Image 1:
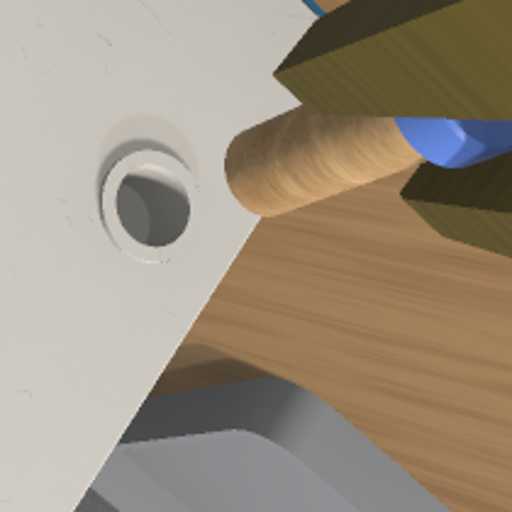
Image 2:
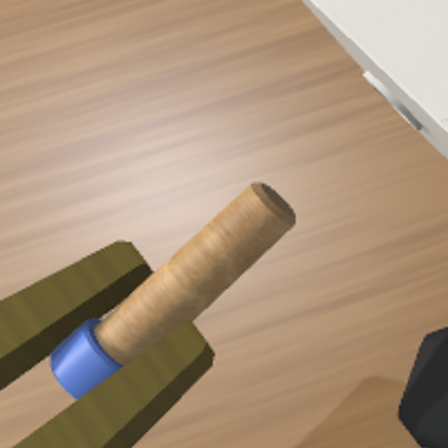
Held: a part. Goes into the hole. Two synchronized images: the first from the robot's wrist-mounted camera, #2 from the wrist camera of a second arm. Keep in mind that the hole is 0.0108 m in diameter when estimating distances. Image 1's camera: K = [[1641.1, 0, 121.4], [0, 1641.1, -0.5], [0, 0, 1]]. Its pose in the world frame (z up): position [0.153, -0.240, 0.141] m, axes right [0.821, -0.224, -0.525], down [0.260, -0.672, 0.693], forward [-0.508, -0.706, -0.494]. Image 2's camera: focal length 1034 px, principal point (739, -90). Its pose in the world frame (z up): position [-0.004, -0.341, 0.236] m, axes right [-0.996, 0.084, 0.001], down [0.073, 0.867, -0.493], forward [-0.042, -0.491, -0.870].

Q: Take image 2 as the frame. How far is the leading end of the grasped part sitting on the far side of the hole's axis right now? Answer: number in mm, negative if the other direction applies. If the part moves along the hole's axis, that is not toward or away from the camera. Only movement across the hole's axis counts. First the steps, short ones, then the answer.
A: Image 2: tip at (278, 199), hole at (390, 103)
Image 1: tip at (256, 174), hole at (153, 205)
Let g be the gap along the axis, d the offset away from image 2's camera, and s the offset downward in image 2
s ≈ -1.0 mm
In image 2 it looks 24.5 mm out along the axis: 1.0 g + 0.03 d = 24.5
In image 1 it looks 12.7 mm out along the axis: 0.48 g + 0.87 d - 0.07 s = 12.7
Solving: g = 24.5 mm, d = 1.0 mm
Answer: 1.0
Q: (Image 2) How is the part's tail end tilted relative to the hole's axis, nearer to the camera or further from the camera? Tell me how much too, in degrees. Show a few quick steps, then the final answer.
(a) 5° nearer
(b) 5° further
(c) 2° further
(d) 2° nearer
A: If it were straight, the part would be seen about 95° from end-on
It's seen about 100° from end-on
Its tail end leans 100 - 95 = 5° further from the camera, so its tip points nearer to the camera
Answer: b
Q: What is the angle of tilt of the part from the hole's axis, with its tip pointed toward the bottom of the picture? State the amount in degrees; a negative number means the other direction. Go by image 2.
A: 0
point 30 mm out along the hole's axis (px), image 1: (271, 159)
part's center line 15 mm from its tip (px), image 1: (333, 143)
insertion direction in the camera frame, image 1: [-0.43, 0.28, 0.86]
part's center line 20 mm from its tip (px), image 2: (183, 287)
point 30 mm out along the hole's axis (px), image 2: (256, 228)
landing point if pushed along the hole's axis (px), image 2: (386, 99)
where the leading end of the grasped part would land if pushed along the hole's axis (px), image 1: (162, 210)
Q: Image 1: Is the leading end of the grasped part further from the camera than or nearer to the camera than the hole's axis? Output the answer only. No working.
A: further
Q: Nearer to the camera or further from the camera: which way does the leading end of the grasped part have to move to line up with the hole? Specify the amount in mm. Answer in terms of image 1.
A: 1.0 mm nearer
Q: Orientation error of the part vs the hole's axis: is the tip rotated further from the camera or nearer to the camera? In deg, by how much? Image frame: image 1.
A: 5° nearer
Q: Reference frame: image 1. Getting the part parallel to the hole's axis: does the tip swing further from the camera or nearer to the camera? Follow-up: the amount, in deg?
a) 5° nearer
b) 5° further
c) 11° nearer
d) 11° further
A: b
